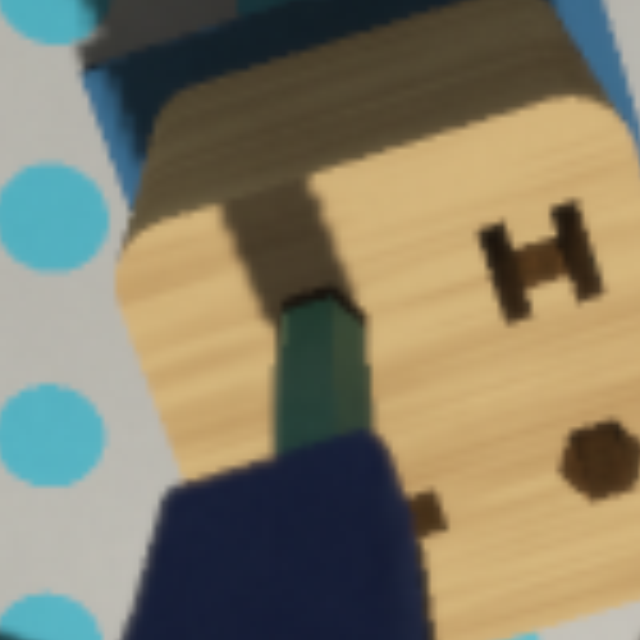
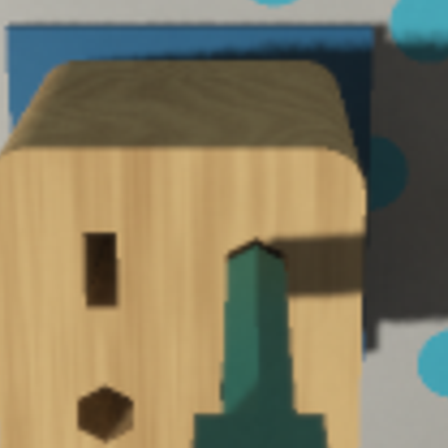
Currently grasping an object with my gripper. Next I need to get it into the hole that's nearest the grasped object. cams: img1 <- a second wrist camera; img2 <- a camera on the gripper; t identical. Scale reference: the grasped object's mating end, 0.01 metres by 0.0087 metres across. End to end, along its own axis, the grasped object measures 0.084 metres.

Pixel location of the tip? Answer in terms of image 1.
[319, 342]

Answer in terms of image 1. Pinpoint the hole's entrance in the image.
[321, 330]

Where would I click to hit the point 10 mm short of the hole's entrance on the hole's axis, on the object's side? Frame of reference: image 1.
[322, 363]

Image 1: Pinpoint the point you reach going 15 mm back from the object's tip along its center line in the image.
[321, 395]

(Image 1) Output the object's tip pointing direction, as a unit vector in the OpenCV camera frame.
[-0.02, -0.27, 0.96]

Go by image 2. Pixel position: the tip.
[255, 277]

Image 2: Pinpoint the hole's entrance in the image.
[255, 270]

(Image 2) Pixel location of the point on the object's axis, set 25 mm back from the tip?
[256, 345]

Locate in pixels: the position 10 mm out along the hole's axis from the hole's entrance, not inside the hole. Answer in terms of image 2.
[255, 295]

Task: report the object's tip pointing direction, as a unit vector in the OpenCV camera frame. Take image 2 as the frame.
[0.00, -0.30, 0.95]

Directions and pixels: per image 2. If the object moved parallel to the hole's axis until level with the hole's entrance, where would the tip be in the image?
[255, 269]

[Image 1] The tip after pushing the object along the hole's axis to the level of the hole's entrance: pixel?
[319, 330]

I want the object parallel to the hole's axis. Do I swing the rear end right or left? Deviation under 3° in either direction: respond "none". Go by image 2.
none
